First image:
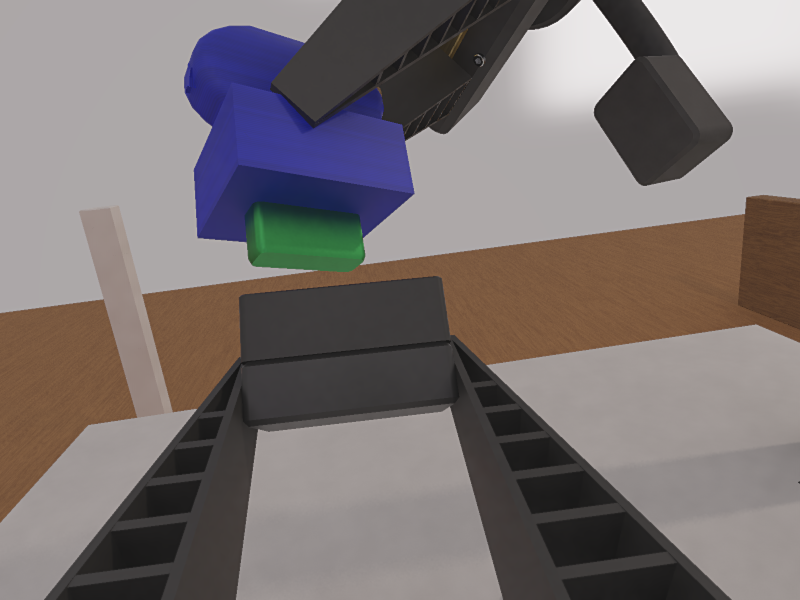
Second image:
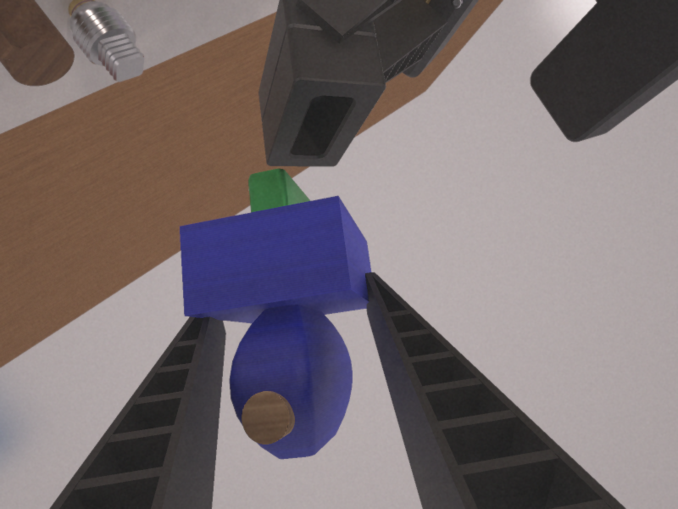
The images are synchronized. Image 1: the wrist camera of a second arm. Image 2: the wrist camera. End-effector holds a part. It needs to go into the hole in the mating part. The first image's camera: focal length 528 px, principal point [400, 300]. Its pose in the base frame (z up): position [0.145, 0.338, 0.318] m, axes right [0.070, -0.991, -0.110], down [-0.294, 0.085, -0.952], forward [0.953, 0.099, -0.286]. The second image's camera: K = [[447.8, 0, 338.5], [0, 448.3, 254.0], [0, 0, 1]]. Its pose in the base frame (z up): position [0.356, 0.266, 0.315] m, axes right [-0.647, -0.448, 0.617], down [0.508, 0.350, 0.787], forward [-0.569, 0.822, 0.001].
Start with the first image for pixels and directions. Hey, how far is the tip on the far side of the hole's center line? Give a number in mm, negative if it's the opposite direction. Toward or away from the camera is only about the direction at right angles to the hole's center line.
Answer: +11.5
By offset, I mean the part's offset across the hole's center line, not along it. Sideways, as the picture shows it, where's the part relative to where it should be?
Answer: Too far left
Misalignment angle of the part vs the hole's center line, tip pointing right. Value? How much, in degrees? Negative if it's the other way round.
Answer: +2
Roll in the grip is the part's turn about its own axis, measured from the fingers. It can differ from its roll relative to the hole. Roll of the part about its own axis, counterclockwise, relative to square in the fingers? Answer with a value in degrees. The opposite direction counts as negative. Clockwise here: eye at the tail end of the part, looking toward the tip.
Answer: +15
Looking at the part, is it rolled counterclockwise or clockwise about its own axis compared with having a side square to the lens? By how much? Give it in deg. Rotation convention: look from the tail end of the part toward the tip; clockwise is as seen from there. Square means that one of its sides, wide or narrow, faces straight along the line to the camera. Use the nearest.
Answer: counterclockwise, 26°
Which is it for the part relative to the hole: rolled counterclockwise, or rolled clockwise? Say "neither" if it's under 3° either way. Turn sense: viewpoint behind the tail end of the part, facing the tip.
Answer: counterclockwise
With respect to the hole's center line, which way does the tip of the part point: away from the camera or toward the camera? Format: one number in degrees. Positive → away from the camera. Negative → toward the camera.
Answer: 0
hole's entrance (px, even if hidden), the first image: [344, 300]
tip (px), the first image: [309, 263]
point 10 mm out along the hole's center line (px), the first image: [340, 261]
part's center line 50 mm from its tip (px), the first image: [291, 106]
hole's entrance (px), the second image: [319, 131]
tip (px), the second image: [282, 189]
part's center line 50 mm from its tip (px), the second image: [301, 362]
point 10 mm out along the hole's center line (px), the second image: [324, 161]
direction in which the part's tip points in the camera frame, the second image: [-0.13, -0.97, 0.22]
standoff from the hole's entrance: 14.7 mm
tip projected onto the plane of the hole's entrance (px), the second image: [277, 145]
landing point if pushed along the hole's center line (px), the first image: [313, 315]
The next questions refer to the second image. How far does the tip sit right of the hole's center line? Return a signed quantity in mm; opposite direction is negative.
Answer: -13.1
